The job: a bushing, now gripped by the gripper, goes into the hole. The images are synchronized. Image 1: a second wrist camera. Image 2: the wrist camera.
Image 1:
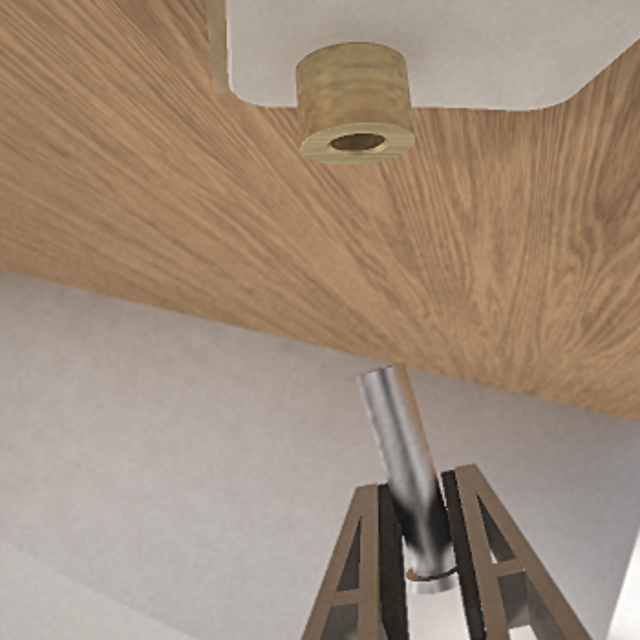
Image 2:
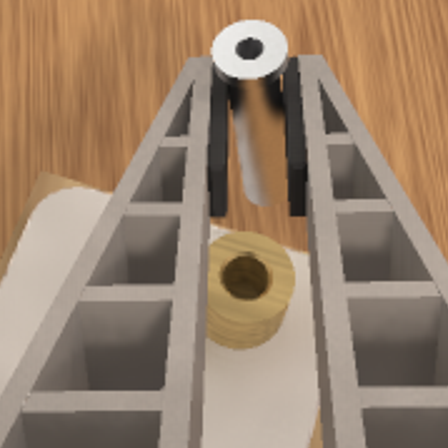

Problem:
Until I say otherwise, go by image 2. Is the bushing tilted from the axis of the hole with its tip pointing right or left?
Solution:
right

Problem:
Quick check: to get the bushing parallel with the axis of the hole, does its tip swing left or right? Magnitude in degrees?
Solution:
12 deg left

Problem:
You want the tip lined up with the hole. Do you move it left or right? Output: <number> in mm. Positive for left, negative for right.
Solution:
0
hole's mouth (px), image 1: (357, 145)
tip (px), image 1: (380, 368)
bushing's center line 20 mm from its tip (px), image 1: (420, 507)
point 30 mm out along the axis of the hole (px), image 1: (376, 356)
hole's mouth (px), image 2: (246, 275)
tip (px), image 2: (267, 186)
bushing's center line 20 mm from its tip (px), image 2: (256, 103)
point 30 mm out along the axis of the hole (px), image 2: (269, 191)
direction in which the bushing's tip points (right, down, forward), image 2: [0.09, 0.59, 0.80]
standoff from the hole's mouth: 32 mm
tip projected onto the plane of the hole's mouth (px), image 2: (243, 276)
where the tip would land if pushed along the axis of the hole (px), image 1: (360, 144)

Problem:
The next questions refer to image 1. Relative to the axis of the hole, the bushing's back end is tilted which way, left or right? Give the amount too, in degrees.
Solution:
11 deg right
